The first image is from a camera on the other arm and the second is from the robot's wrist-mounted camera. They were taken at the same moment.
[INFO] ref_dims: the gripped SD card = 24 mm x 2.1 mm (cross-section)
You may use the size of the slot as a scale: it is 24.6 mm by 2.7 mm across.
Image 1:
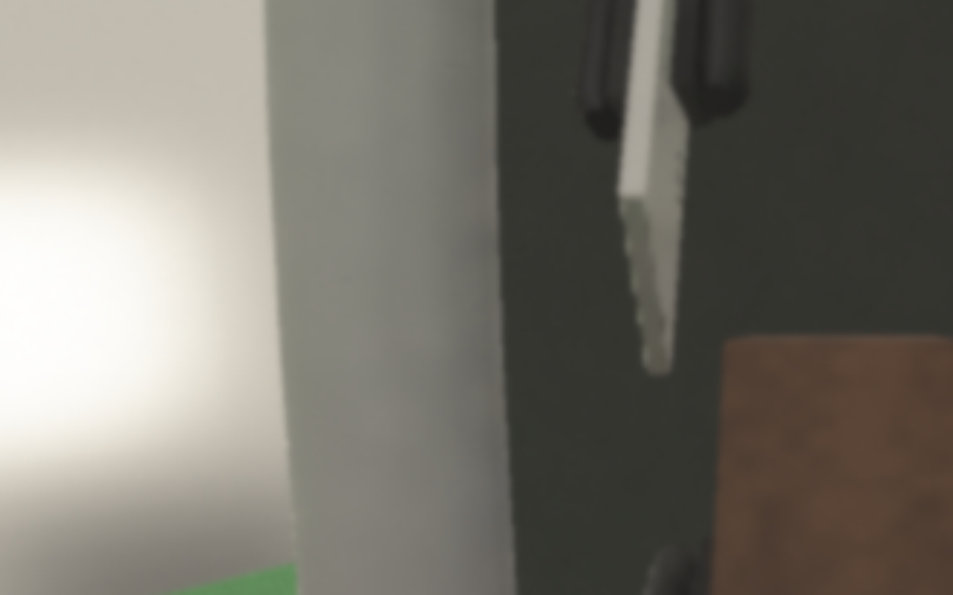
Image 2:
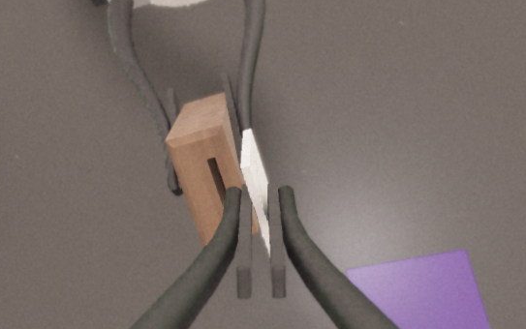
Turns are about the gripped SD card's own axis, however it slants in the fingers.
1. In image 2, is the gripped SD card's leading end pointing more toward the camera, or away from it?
Away
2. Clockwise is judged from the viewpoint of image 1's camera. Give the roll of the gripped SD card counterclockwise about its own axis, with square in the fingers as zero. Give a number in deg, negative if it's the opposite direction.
-15.7
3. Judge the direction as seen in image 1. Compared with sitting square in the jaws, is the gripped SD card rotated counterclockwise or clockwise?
Clockwise
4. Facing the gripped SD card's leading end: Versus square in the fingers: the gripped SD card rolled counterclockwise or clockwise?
Clockwise
